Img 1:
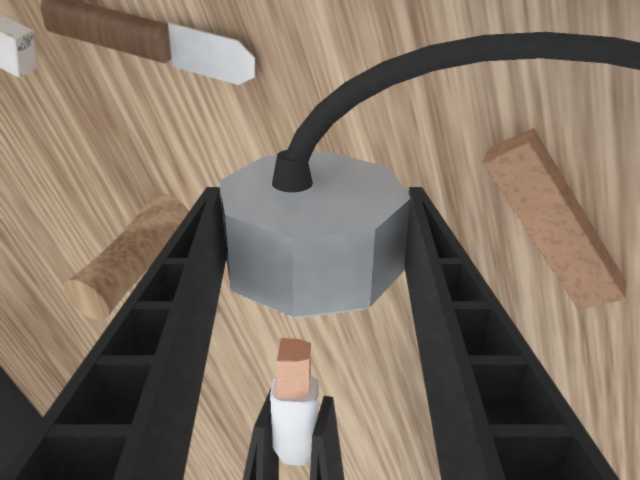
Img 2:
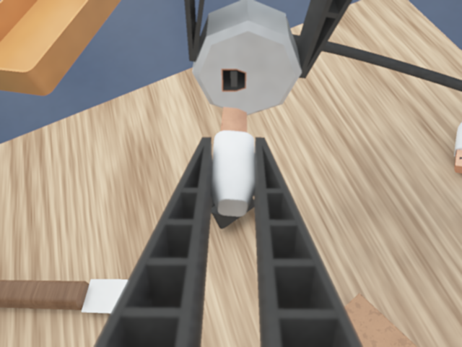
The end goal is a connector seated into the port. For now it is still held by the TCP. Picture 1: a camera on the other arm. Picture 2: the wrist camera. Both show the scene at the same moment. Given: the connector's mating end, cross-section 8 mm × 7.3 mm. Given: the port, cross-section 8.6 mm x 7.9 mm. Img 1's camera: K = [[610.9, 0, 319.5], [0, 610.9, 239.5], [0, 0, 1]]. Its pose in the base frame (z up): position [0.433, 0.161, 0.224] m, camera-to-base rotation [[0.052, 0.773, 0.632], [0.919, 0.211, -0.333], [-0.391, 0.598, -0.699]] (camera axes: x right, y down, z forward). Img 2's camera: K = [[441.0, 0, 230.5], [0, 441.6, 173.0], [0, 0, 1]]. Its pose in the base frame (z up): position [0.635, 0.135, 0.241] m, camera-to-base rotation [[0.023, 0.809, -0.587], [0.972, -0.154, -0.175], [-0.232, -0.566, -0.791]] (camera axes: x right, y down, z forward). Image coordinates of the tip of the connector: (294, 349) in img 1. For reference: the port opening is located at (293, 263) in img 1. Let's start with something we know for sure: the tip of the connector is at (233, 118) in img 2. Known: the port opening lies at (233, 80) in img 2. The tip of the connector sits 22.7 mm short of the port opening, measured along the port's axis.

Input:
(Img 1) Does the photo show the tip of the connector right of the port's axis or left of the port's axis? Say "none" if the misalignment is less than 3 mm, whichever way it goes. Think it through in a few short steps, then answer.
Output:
Tip at (294, 349), port at (293, 263)
Gap along the axis ≈ 22.7 mm
Pushed straight in, it lands at (293, 267)
Its miss has a component of 0.4 px left
Scale that way ≈ 4.71 px/mm
Offset = 0.4 / 4.71 = 0.1 mm
So: none

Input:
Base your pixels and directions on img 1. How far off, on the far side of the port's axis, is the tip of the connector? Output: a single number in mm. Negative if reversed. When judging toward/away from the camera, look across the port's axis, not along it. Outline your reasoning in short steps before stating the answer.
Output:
Img 1: tip at (294, 349), port at (293, 263)
Img 2: tip at (233, 118), port at (233, 80)
Let g be the gap along the axis, d the offset away from img 1's camera, and s the offset to the right in img 1
s ≈ -0.1 mm
In img 1 it looks 19.8 mm out along the axis: 0.84 g - 0.55 d = 19.8
In img 2 it looks 11.4 mm out along the axis: 0.55 g + 0.82 d + 0.17 s = 11.4
Solving: g = 22.7 mm, d = -1.3 mm
So: -1.3

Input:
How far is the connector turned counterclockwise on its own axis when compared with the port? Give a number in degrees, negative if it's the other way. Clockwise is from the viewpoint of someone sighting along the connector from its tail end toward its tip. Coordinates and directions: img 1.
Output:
-6

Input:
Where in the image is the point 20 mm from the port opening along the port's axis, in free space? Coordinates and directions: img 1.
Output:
(294, 336)

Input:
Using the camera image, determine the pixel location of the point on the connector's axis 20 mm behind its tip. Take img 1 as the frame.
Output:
(295, 411)

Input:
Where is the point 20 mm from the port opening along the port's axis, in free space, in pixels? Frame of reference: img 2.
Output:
(233, 116)

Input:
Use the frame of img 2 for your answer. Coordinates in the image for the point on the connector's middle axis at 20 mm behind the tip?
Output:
(233, 163)

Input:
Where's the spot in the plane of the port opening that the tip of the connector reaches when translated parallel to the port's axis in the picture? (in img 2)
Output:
(234, 76)

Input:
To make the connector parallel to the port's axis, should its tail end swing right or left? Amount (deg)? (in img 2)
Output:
0 degrees
